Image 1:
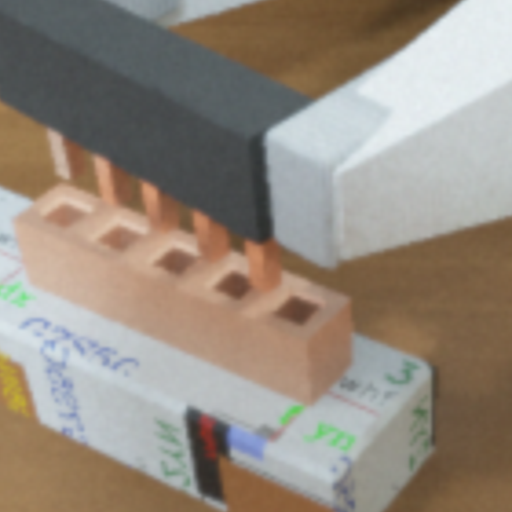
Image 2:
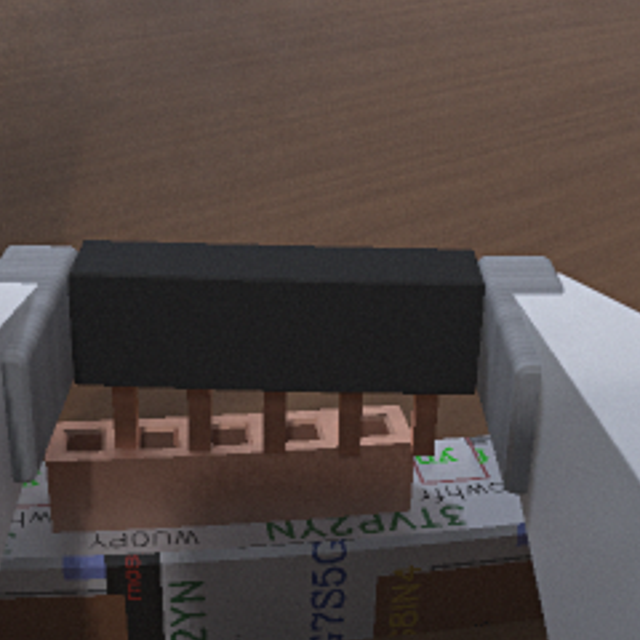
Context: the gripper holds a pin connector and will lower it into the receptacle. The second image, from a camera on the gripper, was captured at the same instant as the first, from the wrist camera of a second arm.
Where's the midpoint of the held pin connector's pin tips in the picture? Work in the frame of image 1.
(164, 226)

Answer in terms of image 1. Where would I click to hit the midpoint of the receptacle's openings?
(176, 257)

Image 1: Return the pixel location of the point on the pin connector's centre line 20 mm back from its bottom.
(137, 62)

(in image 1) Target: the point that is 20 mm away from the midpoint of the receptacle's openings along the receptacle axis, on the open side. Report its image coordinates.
(149, 92)

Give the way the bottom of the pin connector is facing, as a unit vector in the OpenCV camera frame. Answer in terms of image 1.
[-0.03, 0.68, 0.73]

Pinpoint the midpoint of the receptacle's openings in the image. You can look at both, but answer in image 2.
(229, 433)

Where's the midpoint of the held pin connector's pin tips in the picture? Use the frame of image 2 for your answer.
(274, 448)

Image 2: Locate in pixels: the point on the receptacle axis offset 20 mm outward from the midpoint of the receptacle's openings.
(228, 267)

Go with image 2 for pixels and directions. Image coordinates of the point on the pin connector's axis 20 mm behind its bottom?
(276, 279)

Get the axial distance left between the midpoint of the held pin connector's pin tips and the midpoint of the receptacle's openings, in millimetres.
0.2 mm

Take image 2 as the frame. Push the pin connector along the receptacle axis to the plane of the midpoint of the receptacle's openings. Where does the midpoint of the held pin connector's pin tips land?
(274, 449)

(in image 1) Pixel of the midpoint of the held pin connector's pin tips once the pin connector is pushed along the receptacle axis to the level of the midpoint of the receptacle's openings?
(165, 227)

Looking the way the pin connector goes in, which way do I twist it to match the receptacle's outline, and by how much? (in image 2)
Counterclockwise, 9°

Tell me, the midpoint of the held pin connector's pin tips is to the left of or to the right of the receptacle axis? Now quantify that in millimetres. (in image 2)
right, 4.9 mm

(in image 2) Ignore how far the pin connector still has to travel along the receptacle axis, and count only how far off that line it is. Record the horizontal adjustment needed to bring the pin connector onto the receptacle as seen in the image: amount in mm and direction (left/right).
4.9 mm left

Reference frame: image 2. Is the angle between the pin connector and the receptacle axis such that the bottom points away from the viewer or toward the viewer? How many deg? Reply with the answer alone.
0 degrees

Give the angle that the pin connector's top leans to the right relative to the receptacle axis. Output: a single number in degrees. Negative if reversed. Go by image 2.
0

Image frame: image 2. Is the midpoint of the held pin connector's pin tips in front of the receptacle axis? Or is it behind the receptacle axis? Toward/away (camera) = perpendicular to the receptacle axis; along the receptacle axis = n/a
in front
